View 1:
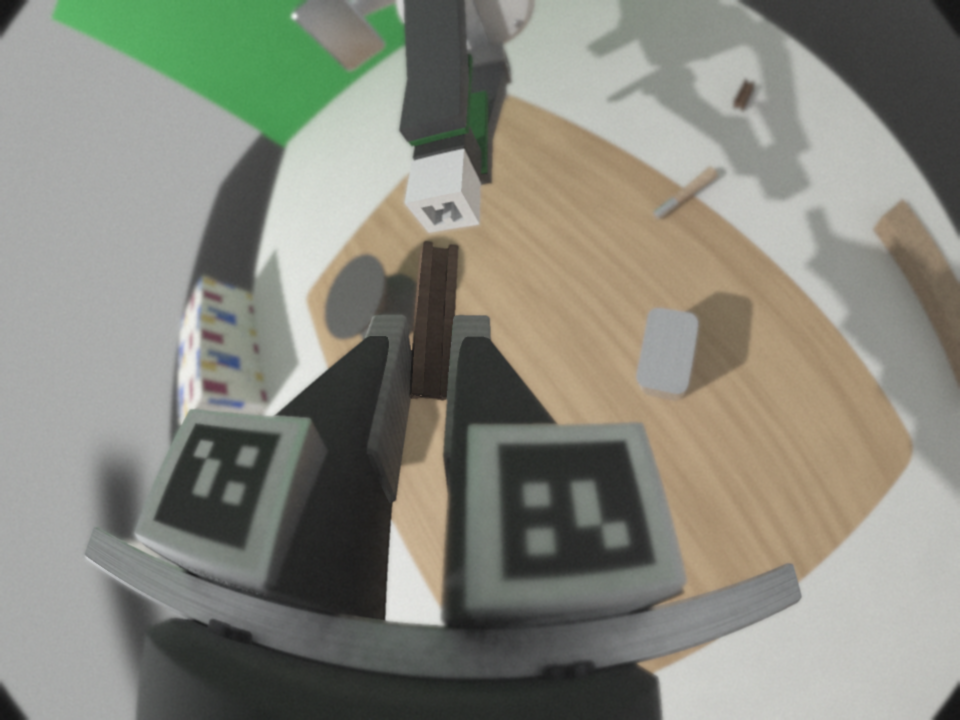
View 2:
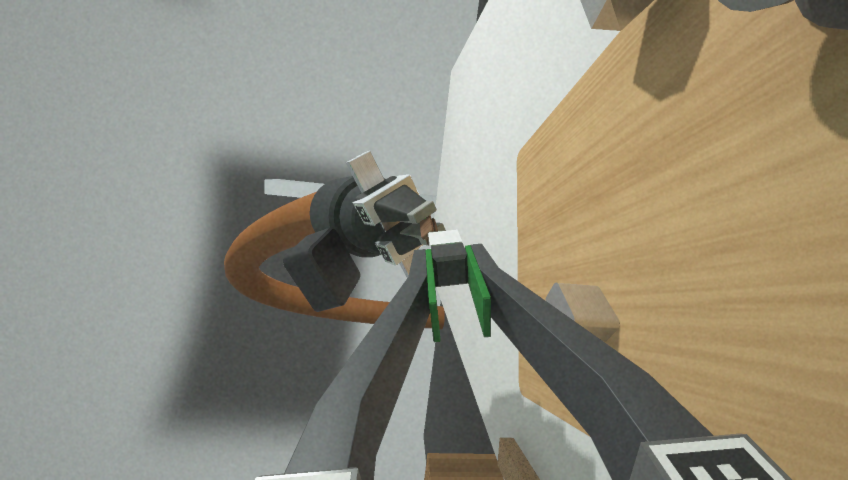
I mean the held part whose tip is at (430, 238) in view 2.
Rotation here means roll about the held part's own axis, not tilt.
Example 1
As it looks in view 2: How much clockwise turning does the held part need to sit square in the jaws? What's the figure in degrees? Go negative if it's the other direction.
14
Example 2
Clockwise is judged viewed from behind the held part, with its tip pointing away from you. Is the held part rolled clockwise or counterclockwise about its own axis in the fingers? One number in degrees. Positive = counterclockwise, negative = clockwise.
-14
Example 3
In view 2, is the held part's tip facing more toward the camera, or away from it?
toward
